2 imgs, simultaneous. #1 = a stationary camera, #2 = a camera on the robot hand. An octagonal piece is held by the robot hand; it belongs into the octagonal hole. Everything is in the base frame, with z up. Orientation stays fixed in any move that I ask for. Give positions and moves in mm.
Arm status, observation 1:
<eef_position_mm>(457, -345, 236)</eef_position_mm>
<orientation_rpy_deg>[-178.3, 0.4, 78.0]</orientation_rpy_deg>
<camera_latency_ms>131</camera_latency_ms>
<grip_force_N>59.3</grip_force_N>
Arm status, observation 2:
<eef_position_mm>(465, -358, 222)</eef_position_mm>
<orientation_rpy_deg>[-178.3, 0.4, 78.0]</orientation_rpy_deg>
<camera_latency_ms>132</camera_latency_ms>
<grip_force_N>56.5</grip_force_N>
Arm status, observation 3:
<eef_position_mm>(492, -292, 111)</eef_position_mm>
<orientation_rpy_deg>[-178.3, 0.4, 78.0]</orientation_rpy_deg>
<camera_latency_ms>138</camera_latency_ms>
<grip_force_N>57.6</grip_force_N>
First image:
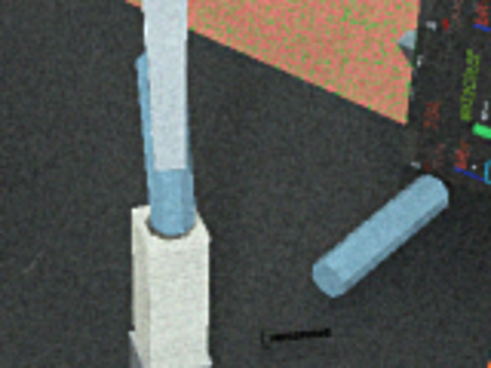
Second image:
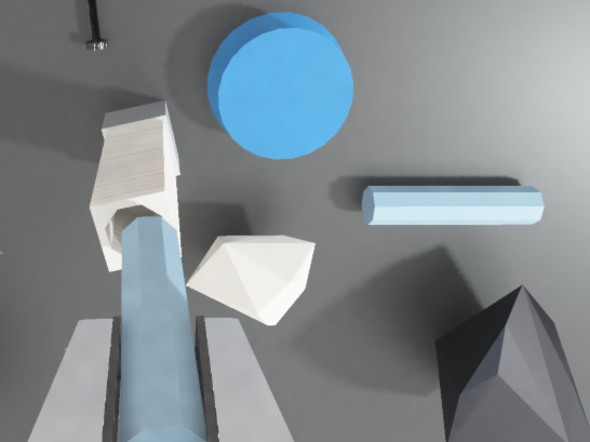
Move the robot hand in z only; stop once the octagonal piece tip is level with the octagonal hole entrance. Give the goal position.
(492, -292, 106)
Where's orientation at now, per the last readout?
[-178.3, 0.4, 78.0]
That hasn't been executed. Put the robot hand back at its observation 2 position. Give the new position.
(465, -358, 222)
